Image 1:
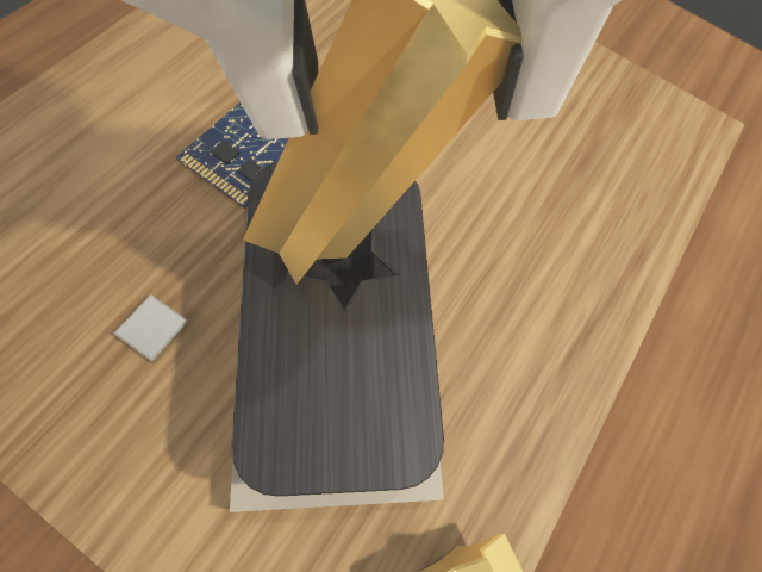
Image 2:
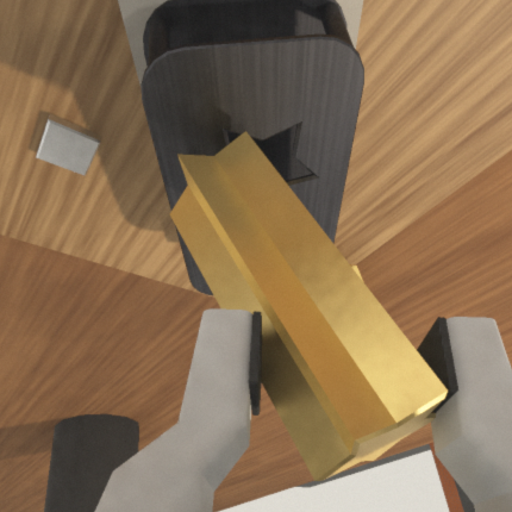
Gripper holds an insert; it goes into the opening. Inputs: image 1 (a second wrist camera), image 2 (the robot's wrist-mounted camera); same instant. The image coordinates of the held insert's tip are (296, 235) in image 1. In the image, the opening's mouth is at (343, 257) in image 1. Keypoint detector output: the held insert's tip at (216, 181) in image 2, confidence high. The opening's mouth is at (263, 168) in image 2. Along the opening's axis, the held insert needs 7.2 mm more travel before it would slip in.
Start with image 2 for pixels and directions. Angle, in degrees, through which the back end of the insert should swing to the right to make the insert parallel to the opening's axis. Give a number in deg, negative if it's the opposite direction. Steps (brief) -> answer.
Tip at (216, 181)
50 mm back along its center line: (308, 320)
If it were straight, that would be at (230, 344)
The difference has a component of 80.6 px to the right
At about 4.61 px/mm, that's 80.6 / 4.61 = 17.5 mm
Its back end leans asin(17.5 / 50) = 20° that way, so its tip points to the left
=> -20
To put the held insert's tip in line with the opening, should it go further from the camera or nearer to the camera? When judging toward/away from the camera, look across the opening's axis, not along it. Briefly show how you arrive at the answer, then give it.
Image 2: tip at (216, 181), opening at (263, 168)
Image 1: tip at (296, 235), opening at (343, 257)
Let g be the gap along the axis, d the offset away from image 2's camera, and s the offset to the right in image 2
s ≈ -13.3 mm
In image 2 it looks 1.1 mm out along the axis: 0.67 g + 0.74 d + 0.05 s = 1.1
In image 1 it looks 5.3 mm out along the axis: 0.44 g - 0.89 d + 0.11 s = 5.3
Solving: g = 7.1 mm, d = -4.1 mm
=> Further
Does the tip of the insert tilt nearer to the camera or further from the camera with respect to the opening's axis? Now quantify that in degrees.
Further, 1°
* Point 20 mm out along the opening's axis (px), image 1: (346, 223)
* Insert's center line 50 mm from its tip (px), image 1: (371, 117)
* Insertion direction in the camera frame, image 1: [-0.10, 0.39, 0.92]
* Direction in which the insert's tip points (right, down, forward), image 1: [-0.44, 0.39, 0.81]
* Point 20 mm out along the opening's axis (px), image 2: (271, 220)
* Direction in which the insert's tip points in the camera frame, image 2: [-0.45, -0.75, 0.48]
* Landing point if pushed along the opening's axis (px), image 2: (215, 162)
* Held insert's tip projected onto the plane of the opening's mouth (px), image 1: (297, 247)
